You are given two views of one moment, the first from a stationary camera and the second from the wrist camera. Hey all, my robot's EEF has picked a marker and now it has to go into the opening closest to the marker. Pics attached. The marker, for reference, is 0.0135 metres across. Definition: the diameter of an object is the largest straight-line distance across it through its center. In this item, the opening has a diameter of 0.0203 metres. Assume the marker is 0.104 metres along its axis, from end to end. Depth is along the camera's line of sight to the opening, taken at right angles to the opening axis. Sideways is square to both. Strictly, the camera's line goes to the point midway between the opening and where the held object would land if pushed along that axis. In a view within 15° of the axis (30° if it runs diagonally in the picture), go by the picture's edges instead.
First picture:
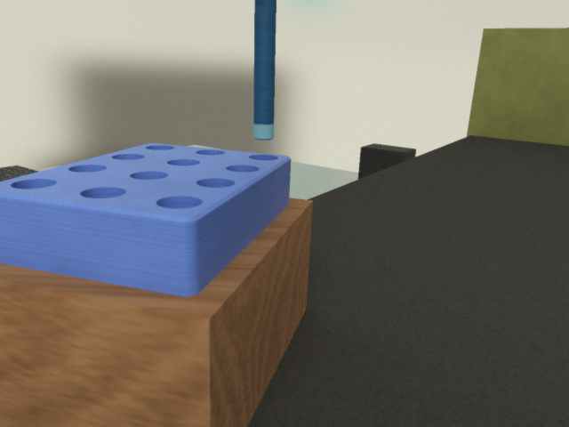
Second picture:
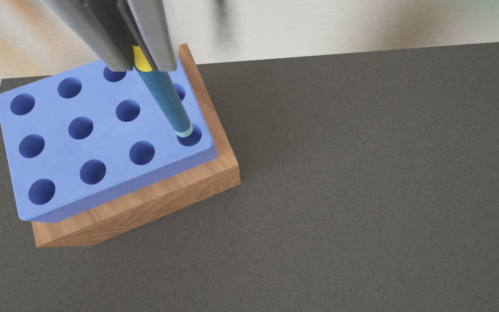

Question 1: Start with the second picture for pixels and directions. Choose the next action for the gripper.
It's lined up and straight, so guide it straight in.
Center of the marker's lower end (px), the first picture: (263, 138)
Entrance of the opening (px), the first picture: (263, 157)
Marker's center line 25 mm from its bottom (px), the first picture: (264, 100)
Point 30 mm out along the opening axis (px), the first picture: (264, 112)
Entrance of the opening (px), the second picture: (189, 134)
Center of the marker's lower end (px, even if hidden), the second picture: (184, 129)
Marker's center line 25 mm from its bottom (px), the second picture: (176, 115)
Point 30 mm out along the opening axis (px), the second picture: (181, 119)
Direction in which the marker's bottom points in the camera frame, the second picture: [0.00, 0.30, 0.95]
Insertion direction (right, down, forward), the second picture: [0.00, 0.29, 0.96]
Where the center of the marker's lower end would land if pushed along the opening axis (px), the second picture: (187, 135)
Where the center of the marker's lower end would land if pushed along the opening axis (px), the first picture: (263, 157)
